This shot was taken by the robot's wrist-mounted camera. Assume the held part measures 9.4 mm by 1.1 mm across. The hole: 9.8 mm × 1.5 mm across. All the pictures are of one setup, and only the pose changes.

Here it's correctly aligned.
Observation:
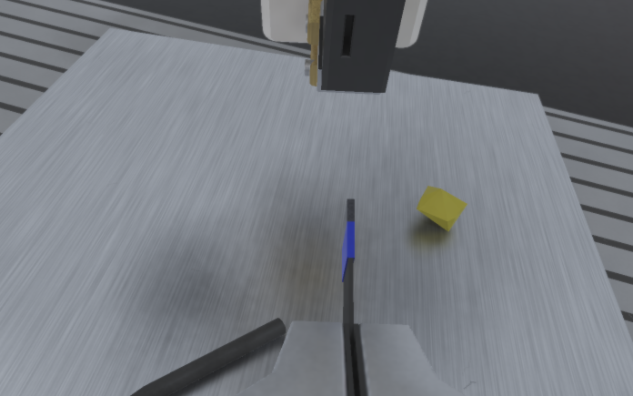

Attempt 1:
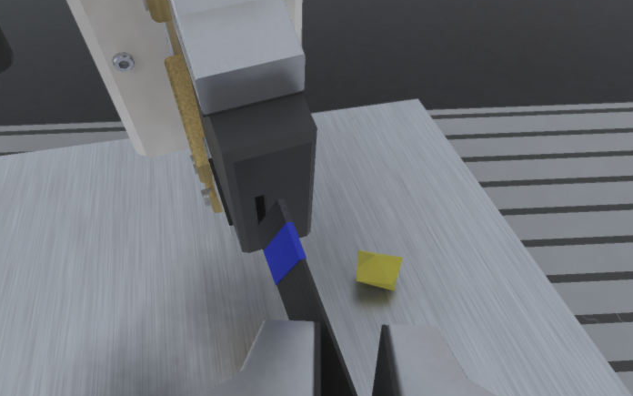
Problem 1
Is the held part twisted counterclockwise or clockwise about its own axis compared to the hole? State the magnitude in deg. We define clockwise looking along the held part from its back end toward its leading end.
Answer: clockwise, 23°
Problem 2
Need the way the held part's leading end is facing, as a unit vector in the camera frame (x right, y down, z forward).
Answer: [-0.35, -0.89, 0.31]
